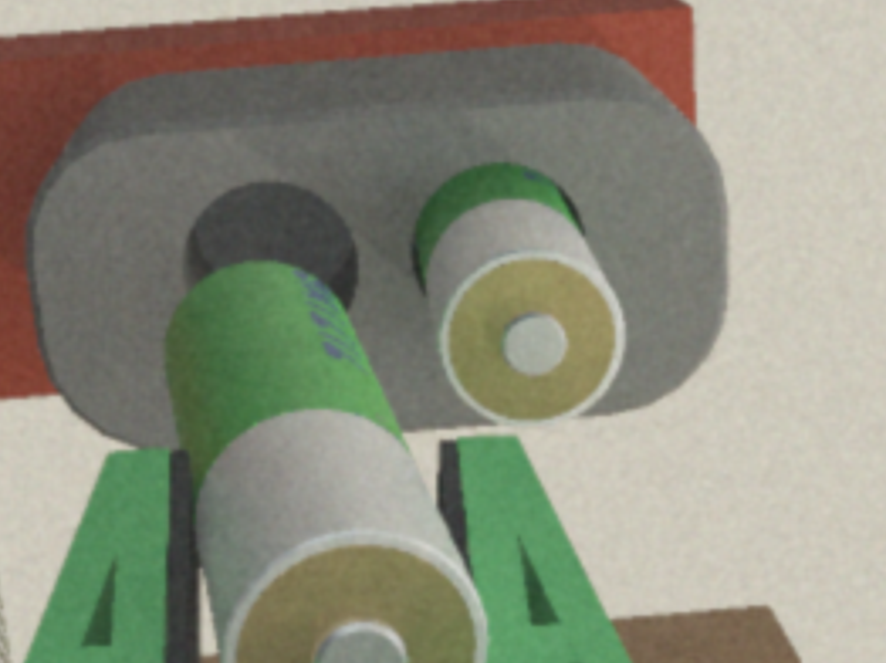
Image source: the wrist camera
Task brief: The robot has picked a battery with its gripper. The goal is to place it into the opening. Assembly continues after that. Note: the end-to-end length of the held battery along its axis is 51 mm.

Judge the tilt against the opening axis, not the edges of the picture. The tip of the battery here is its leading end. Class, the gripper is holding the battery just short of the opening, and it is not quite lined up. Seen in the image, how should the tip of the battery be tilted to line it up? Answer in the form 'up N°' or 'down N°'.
down 3°

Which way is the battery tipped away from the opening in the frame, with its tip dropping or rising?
rising

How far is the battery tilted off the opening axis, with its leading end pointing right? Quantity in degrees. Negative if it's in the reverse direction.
-7

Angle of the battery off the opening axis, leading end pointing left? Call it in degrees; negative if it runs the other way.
+7

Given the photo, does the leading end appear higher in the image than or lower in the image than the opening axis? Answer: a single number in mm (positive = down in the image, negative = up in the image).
-1.2

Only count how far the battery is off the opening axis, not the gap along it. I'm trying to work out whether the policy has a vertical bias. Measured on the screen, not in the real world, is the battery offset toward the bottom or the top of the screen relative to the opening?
Top
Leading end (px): x=258, y=351
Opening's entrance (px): x=271, y=268
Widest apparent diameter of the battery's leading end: 190 px
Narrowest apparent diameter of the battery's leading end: 179 px
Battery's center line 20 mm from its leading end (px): x=290, y=449
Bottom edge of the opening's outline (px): x=274, y=353
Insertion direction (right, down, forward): [-0.07, -0.36, 0.93]
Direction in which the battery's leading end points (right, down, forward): [-0.19, -0.40, 0.89]
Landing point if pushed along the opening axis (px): x=268, y=255
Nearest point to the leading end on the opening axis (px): x=261, y=367
